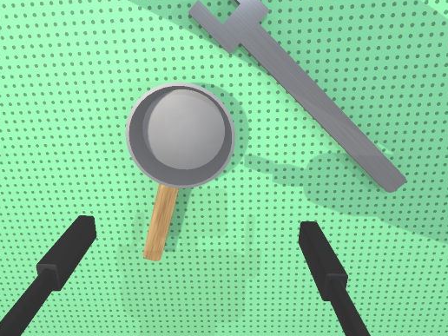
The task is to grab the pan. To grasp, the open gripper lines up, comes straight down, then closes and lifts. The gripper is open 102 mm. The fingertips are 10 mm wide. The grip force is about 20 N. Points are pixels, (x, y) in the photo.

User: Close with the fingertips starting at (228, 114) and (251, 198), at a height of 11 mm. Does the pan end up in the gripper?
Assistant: No
